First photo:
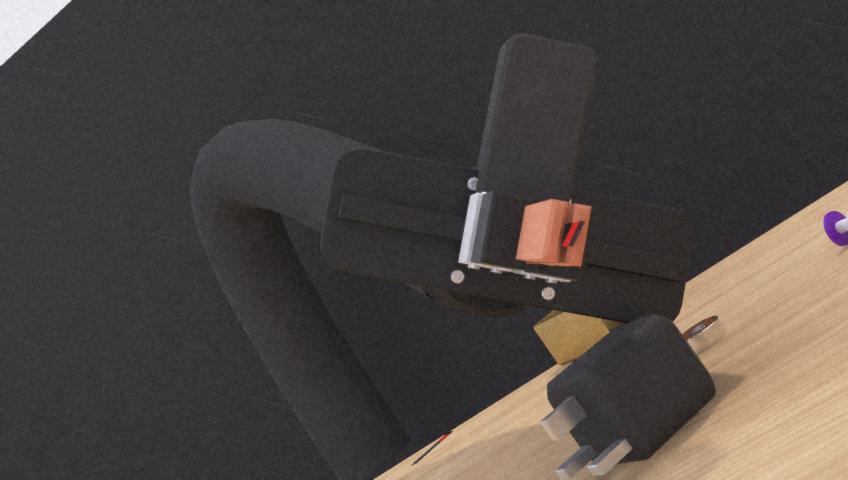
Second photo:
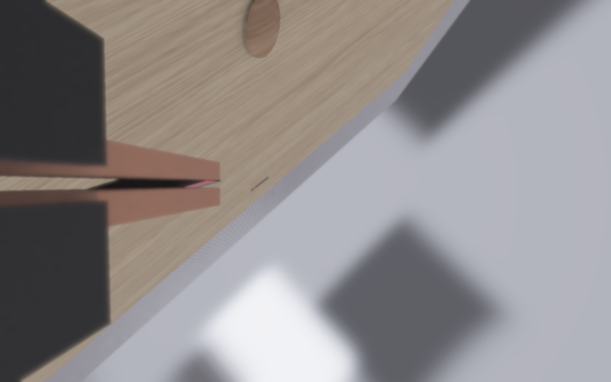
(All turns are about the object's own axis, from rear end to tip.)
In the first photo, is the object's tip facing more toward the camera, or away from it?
Toward

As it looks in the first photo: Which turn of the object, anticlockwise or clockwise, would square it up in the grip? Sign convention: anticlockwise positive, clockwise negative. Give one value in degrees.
15
